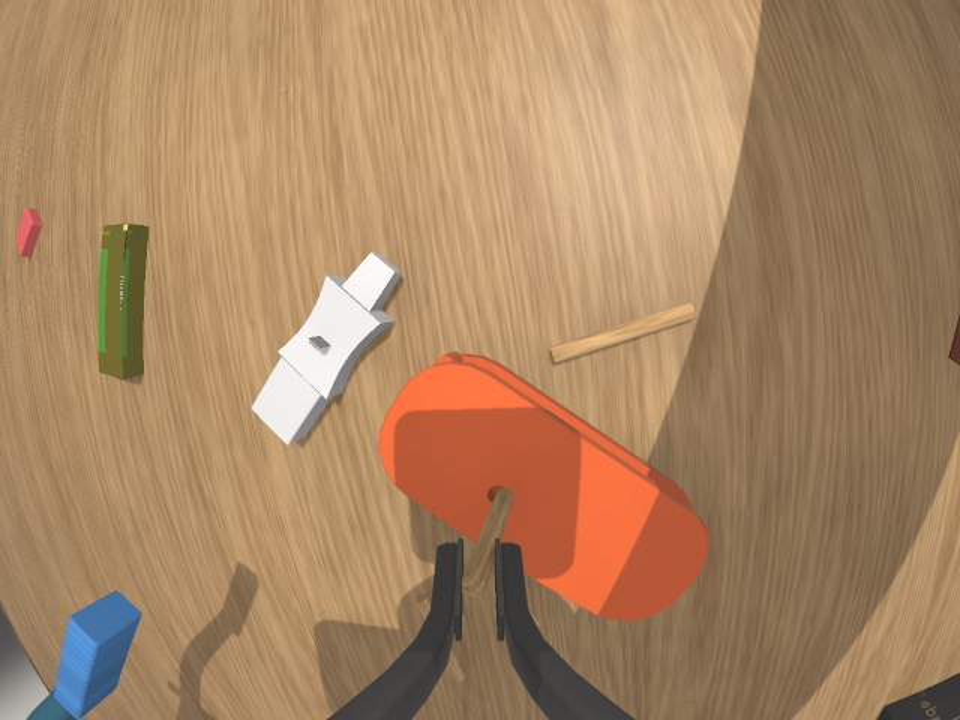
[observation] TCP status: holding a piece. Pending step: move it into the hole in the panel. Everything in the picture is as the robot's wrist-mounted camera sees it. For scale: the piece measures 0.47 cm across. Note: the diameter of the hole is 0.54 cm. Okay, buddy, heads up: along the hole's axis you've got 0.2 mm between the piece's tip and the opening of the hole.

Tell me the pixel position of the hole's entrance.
(497, 495)
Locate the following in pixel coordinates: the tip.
(504, 496)
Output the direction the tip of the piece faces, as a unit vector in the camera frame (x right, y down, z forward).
[0.18, -0.13, 0.97]
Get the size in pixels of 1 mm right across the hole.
4.0
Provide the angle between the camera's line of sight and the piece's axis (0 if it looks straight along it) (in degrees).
25
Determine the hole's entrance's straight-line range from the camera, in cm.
11.9 cm
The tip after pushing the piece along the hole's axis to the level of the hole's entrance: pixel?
(505, 496)
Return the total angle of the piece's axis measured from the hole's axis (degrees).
1
